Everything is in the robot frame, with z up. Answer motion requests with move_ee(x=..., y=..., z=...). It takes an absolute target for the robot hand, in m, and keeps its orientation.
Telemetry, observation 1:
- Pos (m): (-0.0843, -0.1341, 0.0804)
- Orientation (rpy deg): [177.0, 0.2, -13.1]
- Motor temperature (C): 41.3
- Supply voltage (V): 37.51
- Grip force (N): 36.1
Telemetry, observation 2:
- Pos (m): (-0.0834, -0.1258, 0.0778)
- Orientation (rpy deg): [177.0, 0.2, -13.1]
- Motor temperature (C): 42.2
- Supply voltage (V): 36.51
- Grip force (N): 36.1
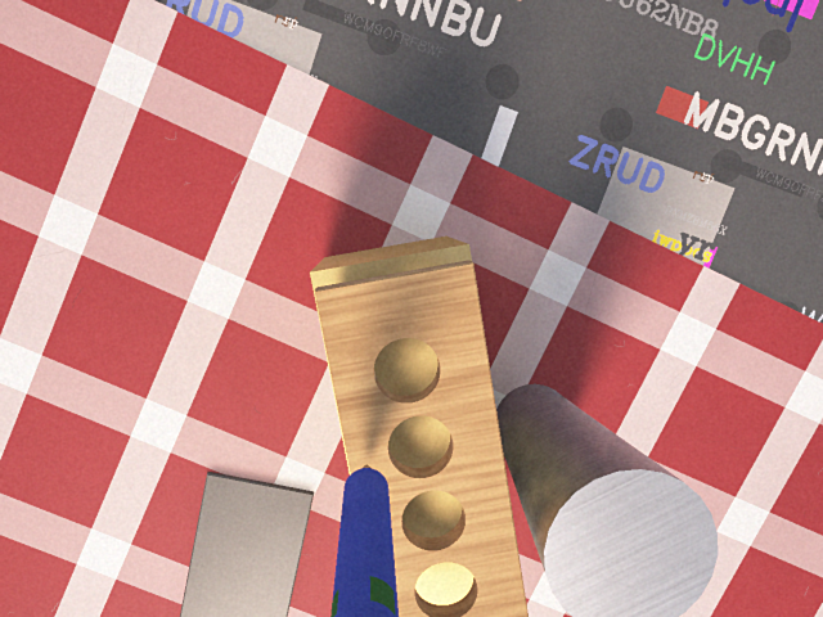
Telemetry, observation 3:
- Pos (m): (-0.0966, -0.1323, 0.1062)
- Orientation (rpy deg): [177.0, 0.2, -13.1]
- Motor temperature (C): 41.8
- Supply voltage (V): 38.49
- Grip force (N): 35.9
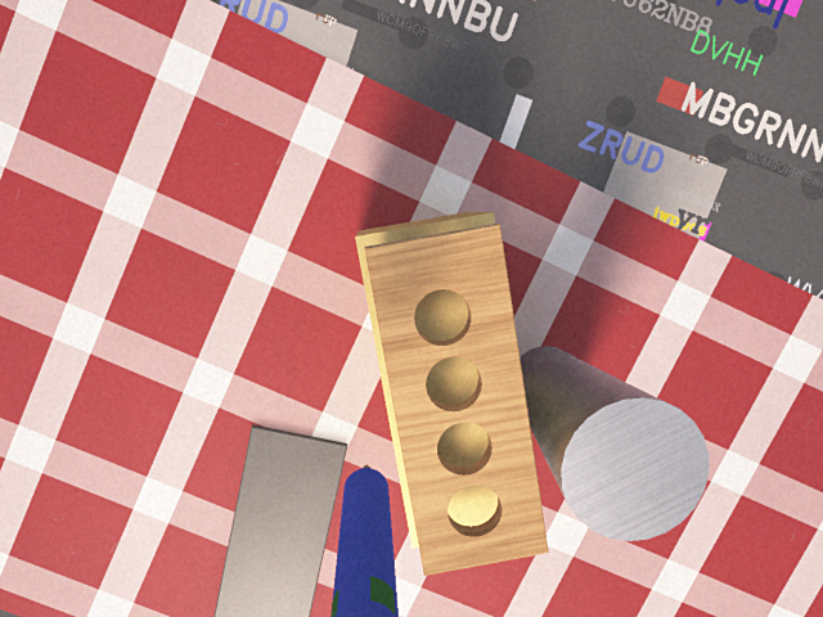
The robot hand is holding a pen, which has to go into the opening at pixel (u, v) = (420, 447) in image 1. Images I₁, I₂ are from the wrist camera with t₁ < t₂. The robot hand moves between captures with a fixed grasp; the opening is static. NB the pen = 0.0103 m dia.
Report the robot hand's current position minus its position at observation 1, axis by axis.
(-0.0123, 0.0018, 0.0258)
